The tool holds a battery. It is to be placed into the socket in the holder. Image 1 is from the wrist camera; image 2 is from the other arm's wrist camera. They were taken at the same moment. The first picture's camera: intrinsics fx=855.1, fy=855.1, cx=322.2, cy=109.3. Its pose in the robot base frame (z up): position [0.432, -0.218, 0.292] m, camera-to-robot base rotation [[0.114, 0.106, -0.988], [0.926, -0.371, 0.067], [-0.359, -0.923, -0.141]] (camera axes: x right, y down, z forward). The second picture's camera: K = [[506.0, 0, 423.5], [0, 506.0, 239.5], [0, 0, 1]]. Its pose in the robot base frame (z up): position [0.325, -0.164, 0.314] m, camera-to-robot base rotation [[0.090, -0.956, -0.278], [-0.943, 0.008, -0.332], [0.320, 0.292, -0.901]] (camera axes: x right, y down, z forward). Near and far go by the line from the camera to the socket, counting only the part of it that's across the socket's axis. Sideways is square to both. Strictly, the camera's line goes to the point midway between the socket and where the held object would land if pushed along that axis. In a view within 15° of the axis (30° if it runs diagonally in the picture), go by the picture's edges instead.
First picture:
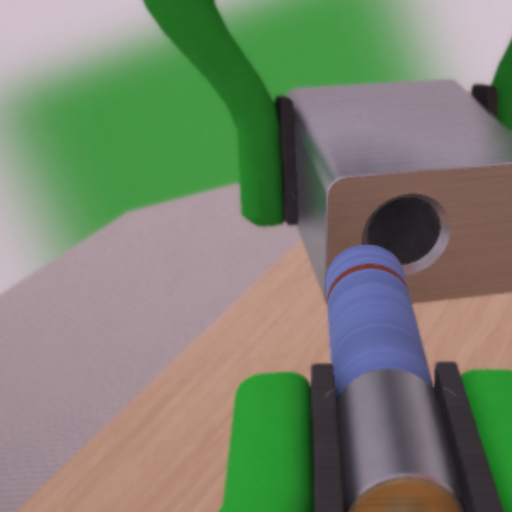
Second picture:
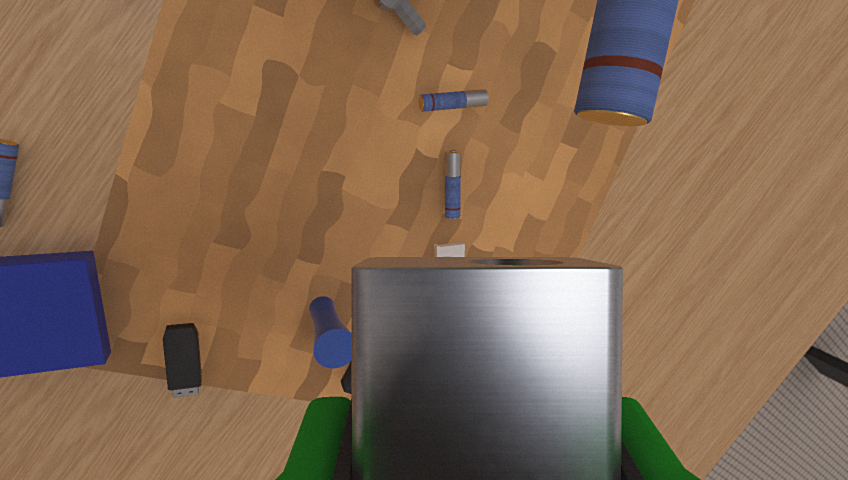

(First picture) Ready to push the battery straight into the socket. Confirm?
No. Tilt the battery's tail end 7° right and 9° to the far side, pivoting on its tip. Shift the battery 8 mm right and 11 mm to the far side. Then guide it straight in.
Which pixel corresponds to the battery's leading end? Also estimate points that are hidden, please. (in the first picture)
(365, 279)
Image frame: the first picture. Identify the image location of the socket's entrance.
(406, 235)
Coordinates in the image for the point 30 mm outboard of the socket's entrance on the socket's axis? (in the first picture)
(476, 349)
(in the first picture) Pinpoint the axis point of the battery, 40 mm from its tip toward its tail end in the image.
(399, 495)
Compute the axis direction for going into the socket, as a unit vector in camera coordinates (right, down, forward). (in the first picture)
[-0.21, -0.35, 0.91]
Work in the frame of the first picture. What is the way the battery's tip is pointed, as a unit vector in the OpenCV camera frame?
[-0.03, -0.28, 0.96]
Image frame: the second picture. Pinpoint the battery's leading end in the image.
(611, 119)
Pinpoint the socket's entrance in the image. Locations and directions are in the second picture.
(515, 261)
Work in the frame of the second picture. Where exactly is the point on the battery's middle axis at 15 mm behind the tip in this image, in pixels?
(634, 10)
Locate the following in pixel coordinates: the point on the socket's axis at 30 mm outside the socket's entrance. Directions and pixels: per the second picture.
(516, 66)
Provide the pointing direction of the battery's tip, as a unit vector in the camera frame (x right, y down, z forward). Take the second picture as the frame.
[-0.18, 0.98, 0.11]
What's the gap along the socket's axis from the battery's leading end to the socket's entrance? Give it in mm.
21 mm
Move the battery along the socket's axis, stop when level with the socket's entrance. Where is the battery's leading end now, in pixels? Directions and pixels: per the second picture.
(609, 264)
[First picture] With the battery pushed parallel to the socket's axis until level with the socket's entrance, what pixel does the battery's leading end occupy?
(331, 208)
